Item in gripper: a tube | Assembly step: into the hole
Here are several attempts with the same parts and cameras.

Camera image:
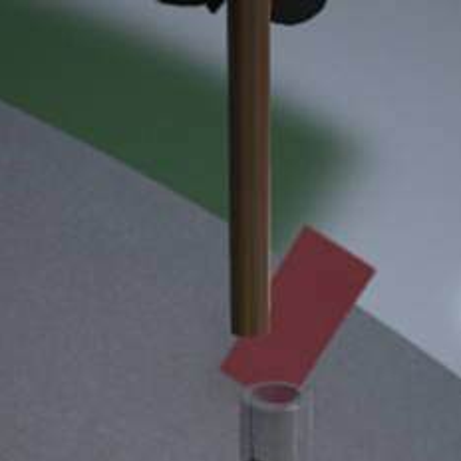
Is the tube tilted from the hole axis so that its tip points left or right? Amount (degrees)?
0 deg
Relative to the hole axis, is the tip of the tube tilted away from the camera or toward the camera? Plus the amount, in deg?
0 deg
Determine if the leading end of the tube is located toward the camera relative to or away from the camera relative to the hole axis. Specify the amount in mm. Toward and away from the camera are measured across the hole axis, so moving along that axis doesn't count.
3 mm away
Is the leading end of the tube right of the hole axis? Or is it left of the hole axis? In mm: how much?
4 mm left
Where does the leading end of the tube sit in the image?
[249, 331]

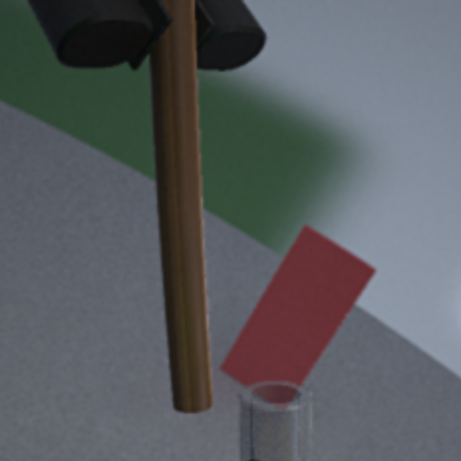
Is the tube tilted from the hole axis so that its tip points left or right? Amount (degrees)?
1 deg right
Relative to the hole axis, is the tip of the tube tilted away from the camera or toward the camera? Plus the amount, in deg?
0 deg
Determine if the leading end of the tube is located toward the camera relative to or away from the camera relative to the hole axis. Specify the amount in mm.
4 mm toward
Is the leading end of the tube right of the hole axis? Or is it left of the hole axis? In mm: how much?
12 mm left
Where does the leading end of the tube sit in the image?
[193, 404]

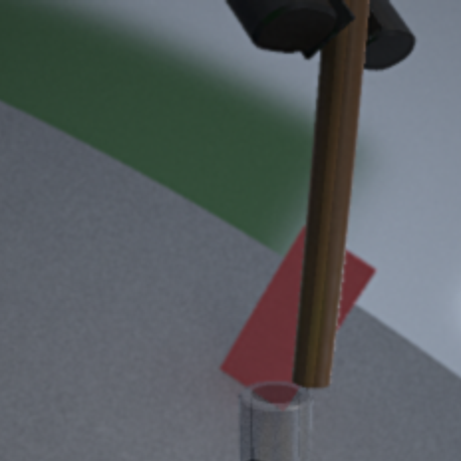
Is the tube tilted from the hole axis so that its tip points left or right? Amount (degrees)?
4 deg left
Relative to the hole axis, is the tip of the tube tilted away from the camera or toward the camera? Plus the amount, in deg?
0 deg
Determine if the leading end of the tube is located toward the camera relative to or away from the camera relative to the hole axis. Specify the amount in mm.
1 mm away
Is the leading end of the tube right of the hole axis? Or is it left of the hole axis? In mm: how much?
5 mm right
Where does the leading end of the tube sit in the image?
[310, 381]

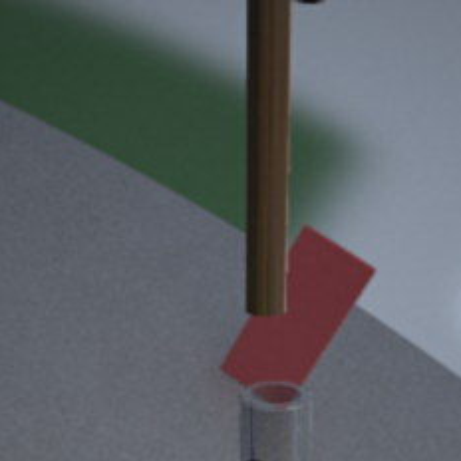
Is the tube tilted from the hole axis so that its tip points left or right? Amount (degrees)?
0 deg
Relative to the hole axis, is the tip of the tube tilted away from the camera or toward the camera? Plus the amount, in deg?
1 deg toward
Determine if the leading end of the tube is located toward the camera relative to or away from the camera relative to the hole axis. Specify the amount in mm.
1 mm away
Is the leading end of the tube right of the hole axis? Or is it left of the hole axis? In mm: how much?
2 mm left
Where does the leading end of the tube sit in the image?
[265, 311]

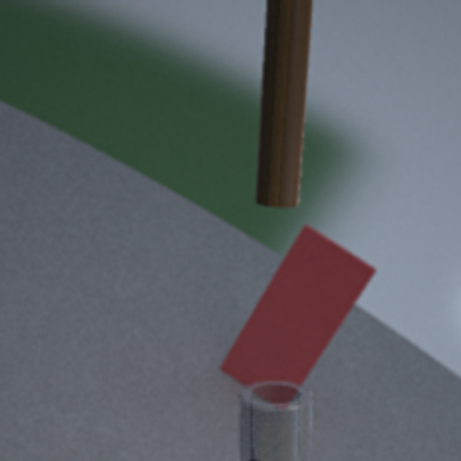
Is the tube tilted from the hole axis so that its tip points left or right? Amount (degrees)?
3 deg left
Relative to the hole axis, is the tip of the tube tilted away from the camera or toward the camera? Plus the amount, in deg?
5 deg away
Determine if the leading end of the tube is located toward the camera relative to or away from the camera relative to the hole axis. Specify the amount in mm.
0 mm
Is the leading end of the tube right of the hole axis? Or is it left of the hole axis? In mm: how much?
0 mm
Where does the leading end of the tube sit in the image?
[276, 203]

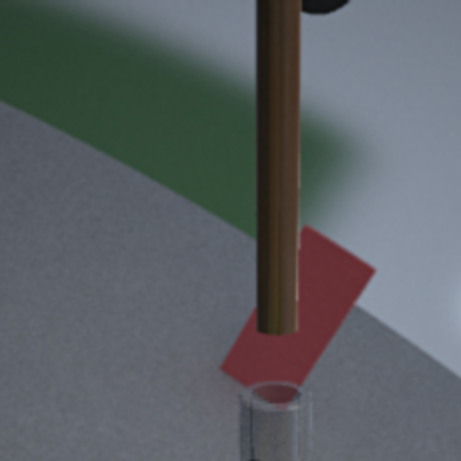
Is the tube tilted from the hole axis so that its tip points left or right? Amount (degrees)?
0 deg
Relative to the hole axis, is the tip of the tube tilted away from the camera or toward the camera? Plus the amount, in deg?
0 deg
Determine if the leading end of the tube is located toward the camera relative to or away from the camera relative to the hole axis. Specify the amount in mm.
0 mm
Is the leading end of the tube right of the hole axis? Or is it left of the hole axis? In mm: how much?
0 mm
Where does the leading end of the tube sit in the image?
[276, 329]

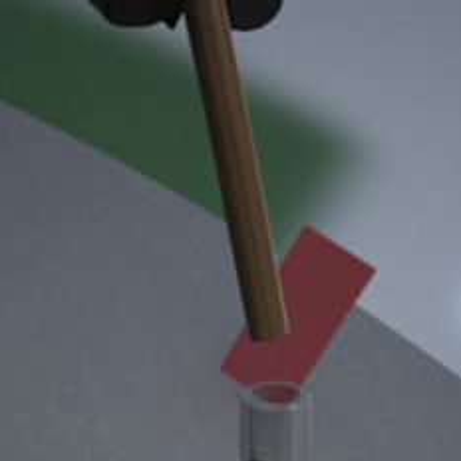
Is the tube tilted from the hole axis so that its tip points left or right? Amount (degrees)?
11 deg right
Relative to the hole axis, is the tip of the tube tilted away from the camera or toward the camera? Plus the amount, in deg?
4 deg toward
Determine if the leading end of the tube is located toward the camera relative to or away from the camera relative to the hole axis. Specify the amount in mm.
1 mm away
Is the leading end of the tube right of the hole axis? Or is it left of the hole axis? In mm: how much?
1 mm left
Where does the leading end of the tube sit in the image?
[268, 336]

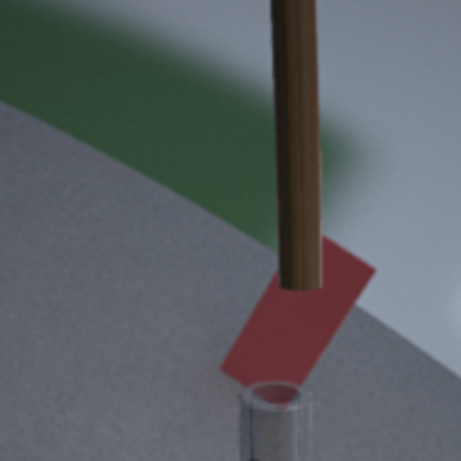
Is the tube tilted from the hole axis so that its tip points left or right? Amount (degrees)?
2 deg right
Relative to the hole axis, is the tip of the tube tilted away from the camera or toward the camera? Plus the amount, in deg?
1 deg toward
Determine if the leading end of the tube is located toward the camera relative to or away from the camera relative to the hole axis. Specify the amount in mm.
2 mm toward
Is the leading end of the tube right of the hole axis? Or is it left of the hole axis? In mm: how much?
3 mm right
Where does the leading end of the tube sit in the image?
[300, 286]
